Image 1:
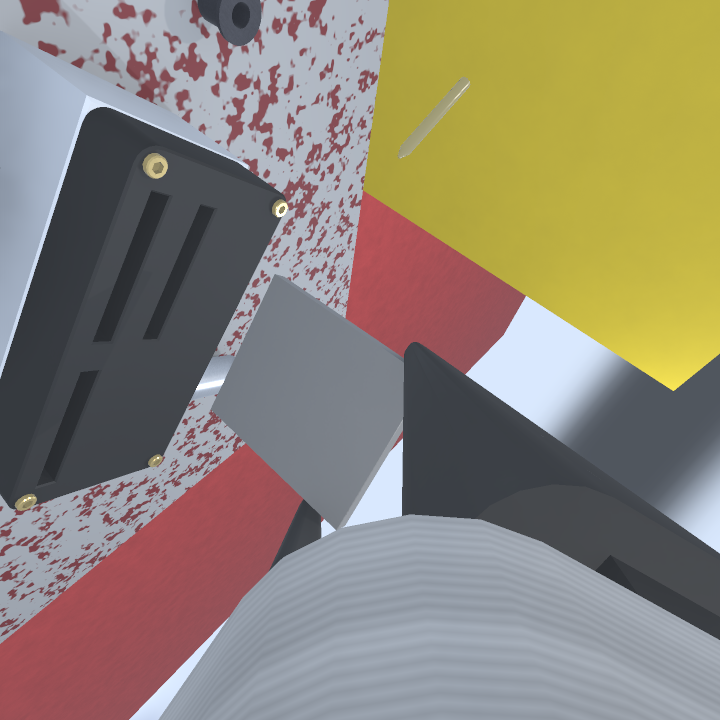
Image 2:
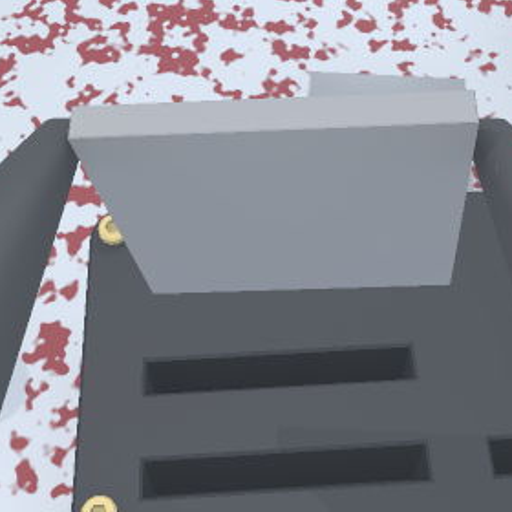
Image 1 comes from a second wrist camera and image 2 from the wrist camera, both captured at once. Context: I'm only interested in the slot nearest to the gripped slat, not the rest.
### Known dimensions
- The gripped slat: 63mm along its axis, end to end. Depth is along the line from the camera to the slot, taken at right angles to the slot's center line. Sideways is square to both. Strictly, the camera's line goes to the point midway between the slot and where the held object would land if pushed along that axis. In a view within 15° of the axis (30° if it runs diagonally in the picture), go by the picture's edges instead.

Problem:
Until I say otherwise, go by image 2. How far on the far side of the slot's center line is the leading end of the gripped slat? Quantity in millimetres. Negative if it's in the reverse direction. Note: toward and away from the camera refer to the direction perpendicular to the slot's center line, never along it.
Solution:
3.6

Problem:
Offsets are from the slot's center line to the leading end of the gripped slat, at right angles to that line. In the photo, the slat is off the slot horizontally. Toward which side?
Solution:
The right side

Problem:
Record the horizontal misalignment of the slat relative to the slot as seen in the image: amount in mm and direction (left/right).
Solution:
3.5 mm right

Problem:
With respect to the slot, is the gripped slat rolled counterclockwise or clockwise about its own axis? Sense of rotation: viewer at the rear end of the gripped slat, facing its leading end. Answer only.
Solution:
Clockwise

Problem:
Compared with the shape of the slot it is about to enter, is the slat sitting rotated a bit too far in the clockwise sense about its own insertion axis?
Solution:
Yes

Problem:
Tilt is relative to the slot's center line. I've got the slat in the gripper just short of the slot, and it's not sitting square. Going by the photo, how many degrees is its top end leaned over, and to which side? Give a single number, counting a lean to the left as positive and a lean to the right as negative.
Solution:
4°

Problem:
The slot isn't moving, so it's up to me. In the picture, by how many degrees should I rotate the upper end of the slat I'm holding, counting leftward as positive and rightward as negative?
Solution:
-4°

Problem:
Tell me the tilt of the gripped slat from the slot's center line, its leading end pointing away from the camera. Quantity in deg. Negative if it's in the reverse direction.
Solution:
6

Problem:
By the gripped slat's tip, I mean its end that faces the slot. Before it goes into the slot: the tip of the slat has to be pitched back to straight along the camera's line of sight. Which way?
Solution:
Toward the lens

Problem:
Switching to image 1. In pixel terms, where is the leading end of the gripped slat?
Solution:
(246, 344)

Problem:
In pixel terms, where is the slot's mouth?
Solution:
(178, 277)

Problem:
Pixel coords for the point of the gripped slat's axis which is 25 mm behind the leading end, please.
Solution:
(295, 384)

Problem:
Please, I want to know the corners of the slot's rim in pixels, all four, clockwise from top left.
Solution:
(201, 205), (215, 210), (158, 339), (143, 340)

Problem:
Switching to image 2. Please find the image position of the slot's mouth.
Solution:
(279, 369)

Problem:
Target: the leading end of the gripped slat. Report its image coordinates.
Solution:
(300, 276)

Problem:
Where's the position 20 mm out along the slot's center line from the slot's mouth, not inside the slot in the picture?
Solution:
(280, 330)

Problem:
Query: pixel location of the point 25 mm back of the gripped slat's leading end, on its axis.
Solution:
(290, 223)

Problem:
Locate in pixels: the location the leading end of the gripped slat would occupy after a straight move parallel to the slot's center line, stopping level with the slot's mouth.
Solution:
(297, 352)

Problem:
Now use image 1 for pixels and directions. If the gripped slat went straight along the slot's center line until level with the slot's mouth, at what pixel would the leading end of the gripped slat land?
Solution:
(181, 287)

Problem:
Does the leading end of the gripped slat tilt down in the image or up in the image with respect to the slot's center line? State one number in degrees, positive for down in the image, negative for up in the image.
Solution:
2

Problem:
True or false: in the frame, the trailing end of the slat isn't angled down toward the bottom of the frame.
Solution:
True
